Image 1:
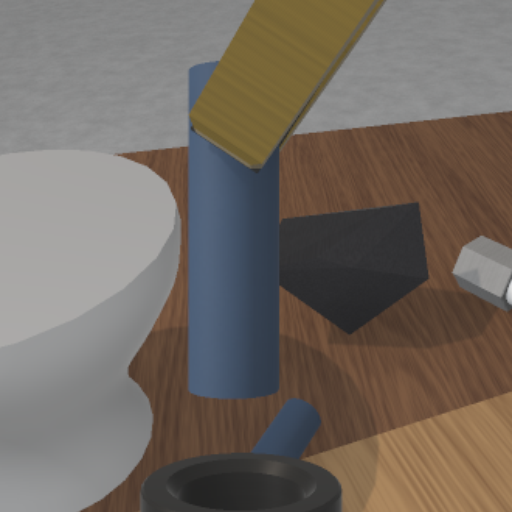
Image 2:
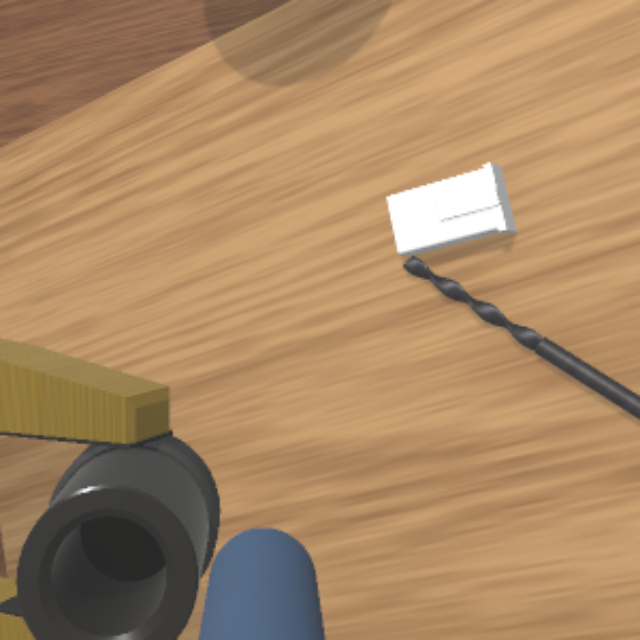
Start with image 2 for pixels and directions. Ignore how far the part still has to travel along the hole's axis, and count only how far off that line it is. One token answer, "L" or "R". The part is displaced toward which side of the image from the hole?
R
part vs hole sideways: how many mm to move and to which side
21 mm, left
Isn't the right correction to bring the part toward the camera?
No
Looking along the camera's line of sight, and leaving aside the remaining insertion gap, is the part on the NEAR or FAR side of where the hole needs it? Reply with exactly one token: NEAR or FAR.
NEAR
